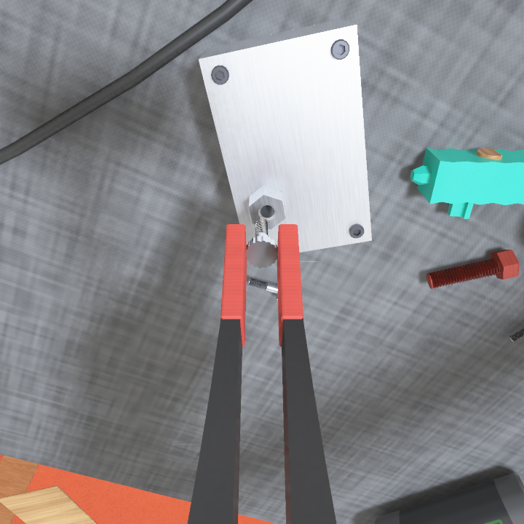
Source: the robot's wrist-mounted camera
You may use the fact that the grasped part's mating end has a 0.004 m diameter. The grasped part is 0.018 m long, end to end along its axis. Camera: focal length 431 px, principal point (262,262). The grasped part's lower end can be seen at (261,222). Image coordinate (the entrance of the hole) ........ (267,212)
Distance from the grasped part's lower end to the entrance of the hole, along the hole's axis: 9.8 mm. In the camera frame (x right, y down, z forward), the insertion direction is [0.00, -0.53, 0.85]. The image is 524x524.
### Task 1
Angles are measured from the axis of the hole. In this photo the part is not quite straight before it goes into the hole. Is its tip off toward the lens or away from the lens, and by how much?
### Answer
Toward the lens, 3°
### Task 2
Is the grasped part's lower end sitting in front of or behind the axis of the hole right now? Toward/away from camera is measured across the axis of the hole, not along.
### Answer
in front
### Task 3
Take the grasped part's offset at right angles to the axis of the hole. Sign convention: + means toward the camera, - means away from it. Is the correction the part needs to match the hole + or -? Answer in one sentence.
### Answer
The correction is -.
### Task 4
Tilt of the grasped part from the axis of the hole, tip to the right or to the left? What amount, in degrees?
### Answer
0 deg
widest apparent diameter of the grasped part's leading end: 12 px
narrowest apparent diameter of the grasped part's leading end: 11 px
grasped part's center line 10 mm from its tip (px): (261,239)
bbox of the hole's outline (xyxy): [260, 206, 274, 218]
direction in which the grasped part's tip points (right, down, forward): [0.00, -0.57, 0.82]
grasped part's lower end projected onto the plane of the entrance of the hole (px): (261,209)
